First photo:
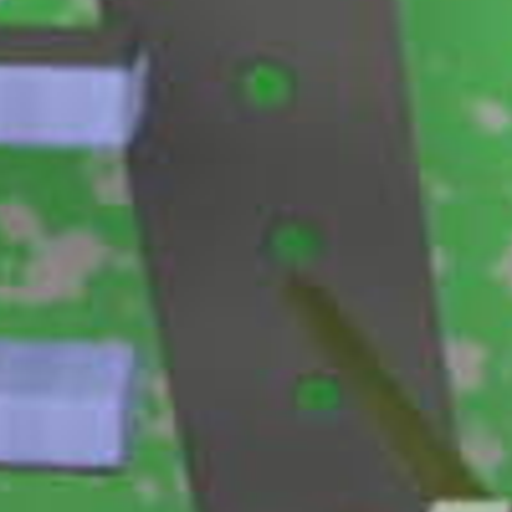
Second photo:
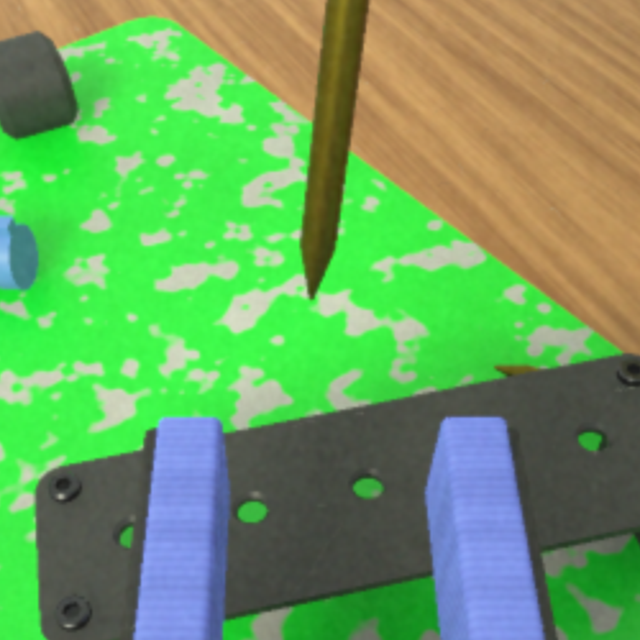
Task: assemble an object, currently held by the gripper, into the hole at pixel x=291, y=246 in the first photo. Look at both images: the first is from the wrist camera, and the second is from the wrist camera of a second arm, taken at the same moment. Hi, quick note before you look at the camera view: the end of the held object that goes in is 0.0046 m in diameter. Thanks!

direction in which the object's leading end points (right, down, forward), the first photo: [-0.49, -0.47, 0.73]
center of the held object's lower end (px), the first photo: [285, 274]
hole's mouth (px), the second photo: [368, 483]
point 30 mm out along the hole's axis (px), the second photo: [372, 359]
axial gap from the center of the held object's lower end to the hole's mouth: 42 mm
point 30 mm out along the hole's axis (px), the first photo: [290, 316]
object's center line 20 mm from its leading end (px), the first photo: [355, 366]

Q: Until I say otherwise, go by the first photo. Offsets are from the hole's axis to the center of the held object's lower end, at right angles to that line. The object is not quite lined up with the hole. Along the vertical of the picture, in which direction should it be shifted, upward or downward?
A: Downward
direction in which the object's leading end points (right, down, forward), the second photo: [-0.10, 0.80, 0.59]
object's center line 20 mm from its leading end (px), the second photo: [331, 134]

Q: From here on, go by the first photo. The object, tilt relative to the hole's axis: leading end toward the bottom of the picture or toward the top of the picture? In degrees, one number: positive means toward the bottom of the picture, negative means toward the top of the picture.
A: -11

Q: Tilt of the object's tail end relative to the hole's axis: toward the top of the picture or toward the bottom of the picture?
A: down
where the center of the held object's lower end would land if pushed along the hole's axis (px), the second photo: [320, 489]
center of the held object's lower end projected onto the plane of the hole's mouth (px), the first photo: [287, 182]

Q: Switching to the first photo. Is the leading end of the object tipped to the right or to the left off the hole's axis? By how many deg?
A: 18 degrees left

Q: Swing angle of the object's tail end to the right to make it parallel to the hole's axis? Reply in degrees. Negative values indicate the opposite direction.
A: -18
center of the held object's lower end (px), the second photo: [311, 299]
